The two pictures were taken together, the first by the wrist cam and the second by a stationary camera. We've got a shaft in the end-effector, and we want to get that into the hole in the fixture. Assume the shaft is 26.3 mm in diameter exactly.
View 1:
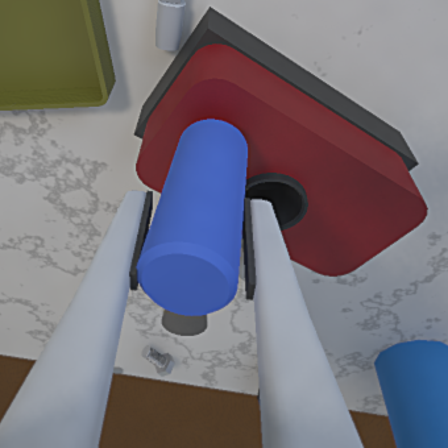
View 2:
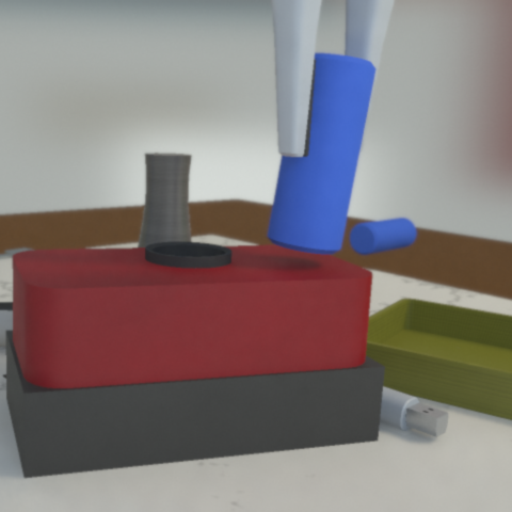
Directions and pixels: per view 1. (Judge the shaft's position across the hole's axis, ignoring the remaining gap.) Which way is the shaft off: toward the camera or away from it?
Toward the camera, 34.6 mm.

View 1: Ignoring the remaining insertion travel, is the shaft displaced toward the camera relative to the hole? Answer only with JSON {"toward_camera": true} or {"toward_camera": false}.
{"toward_camera": true}

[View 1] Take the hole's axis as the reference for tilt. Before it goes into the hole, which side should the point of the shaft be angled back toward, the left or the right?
It should be angled back toward the left.

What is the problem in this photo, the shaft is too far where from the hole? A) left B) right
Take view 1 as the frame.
A

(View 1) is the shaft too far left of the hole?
yes

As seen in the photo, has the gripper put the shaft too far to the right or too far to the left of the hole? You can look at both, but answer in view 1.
It has put it too far to the left.

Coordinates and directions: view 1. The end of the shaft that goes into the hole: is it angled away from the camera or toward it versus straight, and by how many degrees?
Away from the camera, 5.1°

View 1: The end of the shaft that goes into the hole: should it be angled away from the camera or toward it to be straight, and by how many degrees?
Toward the camera, 5.1°

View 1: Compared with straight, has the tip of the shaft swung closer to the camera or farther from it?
farther
